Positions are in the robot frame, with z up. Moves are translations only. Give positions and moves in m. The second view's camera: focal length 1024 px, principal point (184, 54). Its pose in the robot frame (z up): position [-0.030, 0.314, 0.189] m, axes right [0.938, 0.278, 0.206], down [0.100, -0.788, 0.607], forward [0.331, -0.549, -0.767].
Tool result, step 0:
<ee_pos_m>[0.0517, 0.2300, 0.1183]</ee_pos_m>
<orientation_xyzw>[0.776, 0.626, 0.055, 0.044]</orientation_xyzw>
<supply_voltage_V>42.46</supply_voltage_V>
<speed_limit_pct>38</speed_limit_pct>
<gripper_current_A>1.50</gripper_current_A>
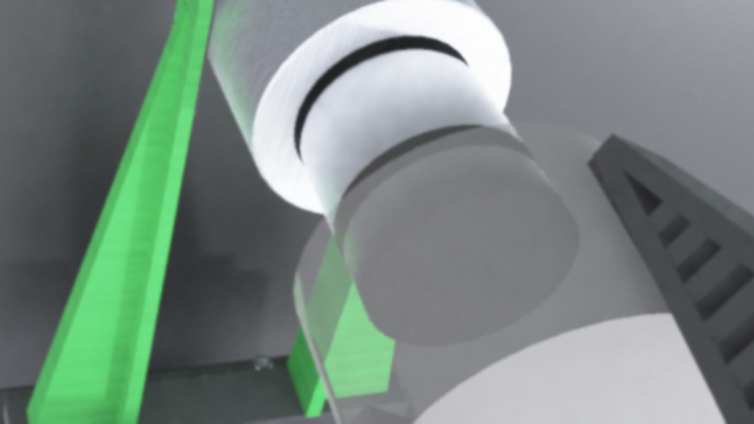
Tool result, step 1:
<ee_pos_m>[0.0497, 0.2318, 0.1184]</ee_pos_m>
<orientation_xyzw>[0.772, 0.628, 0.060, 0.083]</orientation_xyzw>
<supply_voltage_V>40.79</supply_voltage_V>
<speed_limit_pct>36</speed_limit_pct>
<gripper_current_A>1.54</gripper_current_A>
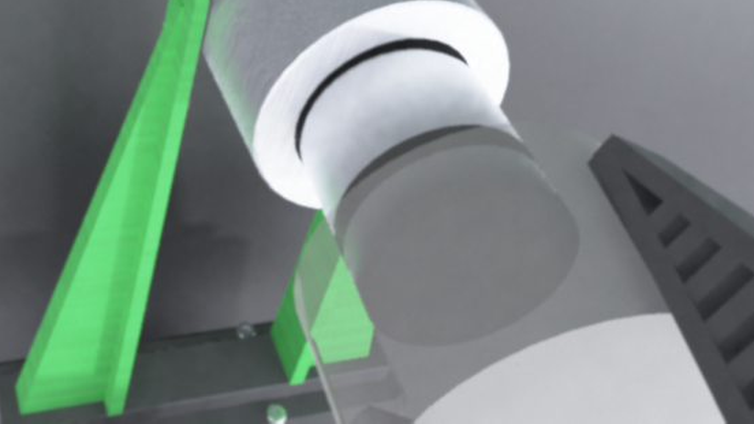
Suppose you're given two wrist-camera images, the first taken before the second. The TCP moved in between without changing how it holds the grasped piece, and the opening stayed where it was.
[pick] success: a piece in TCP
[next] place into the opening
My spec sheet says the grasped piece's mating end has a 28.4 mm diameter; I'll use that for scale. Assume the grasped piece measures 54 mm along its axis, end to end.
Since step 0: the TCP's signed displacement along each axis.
[-0.0020, 0.0018, 0.0001]
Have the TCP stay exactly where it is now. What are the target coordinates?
[0.0497, 0.2318, 0.1184]
